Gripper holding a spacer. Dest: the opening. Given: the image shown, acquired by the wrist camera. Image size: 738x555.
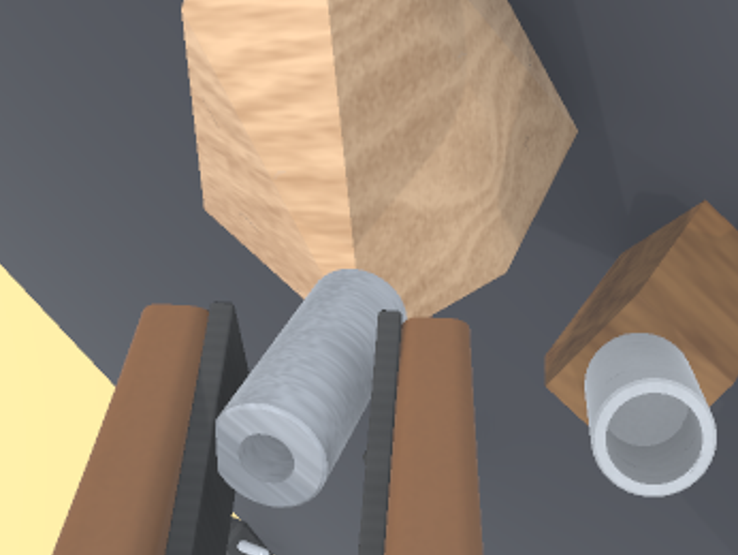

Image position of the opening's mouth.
(653, 439)

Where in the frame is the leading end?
(357, 314)

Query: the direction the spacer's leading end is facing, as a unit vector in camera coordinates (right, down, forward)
[0.23, -0.45, 0.87]

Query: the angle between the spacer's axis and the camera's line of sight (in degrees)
35°

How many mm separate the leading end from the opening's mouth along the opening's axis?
11.1 mm

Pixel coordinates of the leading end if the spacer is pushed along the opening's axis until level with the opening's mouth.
(371, 293)

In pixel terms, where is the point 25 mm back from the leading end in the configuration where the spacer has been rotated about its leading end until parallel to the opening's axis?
(315, 377)

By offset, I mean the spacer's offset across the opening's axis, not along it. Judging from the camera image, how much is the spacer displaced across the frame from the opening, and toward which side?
36.8 mm toward the left

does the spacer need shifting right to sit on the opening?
yes

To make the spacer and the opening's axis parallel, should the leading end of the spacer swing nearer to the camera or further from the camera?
Further

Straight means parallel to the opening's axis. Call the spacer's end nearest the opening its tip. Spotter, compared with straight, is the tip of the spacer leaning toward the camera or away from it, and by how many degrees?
Toward the camera, 17°

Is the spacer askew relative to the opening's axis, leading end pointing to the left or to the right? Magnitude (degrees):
Right, 8°

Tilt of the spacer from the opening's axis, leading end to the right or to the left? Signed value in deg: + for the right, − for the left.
8

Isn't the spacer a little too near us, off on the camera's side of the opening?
Yes
